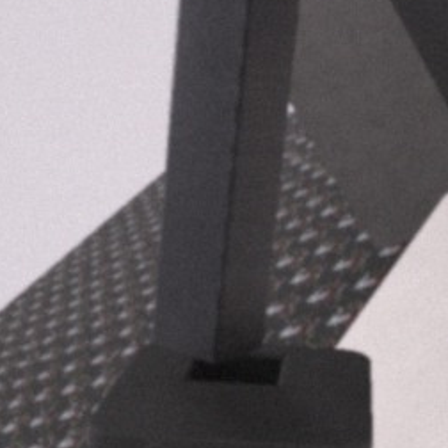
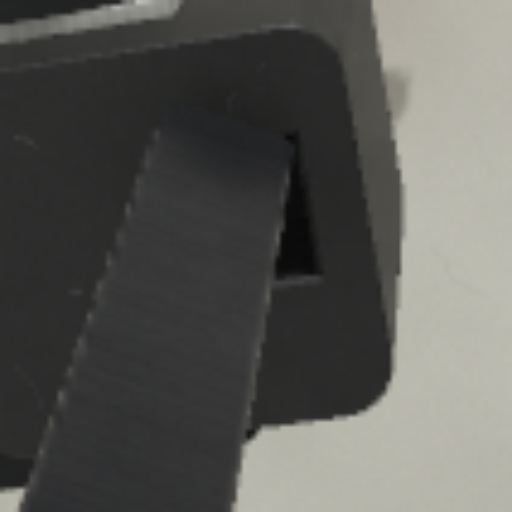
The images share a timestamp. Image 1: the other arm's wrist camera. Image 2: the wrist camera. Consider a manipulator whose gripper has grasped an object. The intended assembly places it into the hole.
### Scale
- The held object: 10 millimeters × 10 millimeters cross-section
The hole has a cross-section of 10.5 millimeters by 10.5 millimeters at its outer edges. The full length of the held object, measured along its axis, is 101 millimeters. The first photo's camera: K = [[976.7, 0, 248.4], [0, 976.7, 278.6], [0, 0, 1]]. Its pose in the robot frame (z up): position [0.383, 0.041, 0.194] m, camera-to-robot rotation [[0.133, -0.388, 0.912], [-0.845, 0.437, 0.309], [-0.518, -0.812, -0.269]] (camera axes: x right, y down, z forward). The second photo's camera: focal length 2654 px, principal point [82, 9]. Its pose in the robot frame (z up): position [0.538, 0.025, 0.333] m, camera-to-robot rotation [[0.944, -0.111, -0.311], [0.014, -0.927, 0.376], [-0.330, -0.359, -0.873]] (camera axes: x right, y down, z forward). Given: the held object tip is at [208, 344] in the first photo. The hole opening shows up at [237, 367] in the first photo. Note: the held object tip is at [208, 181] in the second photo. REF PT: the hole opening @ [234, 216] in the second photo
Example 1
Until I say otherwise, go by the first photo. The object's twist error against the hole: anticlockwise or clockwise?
The twist error is clockwise.
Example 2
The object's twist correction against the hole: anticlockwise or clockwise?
The twist correction is anticlockwise.
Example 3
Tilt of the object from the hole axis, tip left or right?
left
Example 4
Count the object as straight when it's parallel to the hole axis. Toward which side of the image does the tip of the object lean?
Left
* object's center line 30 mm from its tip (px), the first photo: [231, 91]
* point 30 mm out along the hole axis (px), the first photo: [240, 117]
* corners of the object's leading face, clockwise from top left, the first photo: [149, 341], [201, 325], [265, 346], [215, 364]
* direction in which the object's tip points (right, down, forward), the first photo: [-0.10, 0.96, 0.25]
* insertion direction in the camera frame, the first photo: [-0.02, 0.97, 0.24]
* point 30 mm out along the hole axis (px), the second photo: [197, 326]
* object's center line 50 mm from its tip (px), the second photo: [135, 457]
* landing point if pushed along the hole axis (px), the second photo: [212, 172]
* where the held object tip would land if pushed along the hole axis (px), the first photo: [207, 368]
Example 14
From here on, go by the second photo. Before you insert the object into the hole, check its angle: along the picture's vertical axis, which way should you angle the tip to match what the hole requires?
Down
